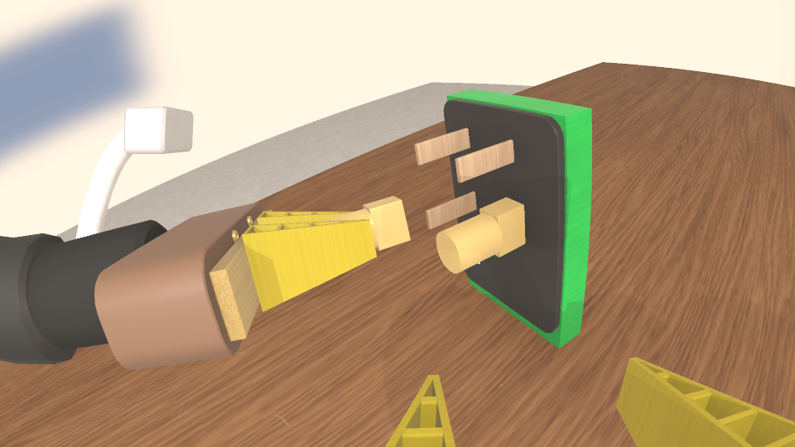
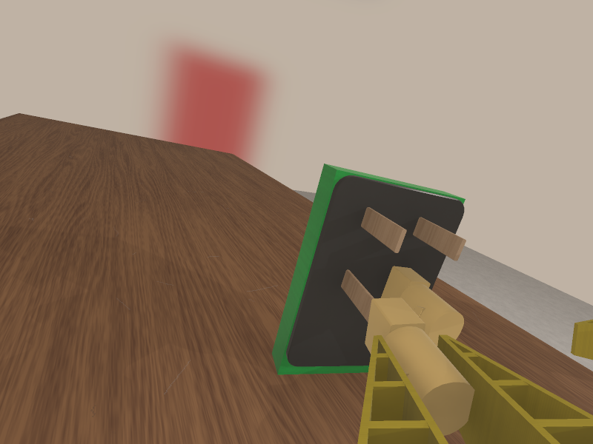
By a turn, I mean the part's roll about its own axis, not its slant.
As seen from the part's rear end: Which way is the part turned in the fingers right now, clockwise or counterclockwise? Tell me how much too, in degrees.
4° clockwise

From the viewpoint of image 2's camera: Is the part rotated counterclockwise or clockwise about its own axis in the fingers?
clockwise

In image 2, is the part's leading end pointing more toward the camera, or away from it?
away

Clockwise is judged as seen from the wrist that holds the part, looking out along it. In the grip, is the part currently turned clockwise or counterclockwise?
clockwise

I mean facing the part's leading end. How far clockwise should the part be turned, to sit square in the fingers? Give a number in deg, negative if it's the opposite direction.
4
